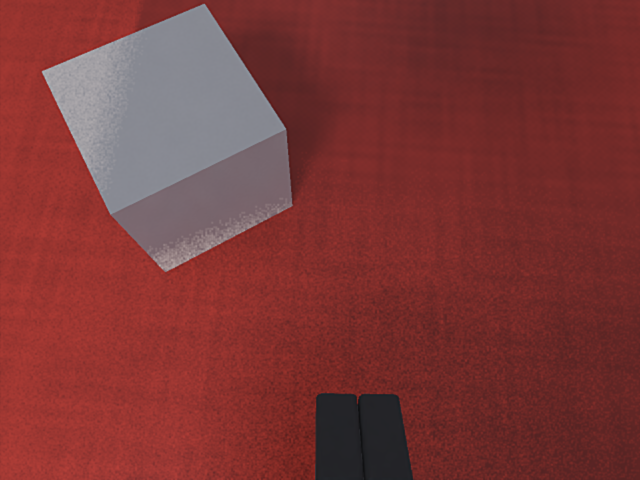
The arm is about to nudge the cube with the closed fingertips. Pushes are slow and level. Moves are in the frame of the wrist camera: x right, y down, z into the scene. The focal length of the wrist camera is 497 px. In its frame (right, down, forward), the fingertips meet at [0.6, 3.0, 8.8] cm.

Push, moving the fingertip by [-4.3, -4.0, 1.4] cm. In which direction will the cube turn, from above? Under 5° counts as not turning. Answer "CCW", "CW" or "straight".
CW
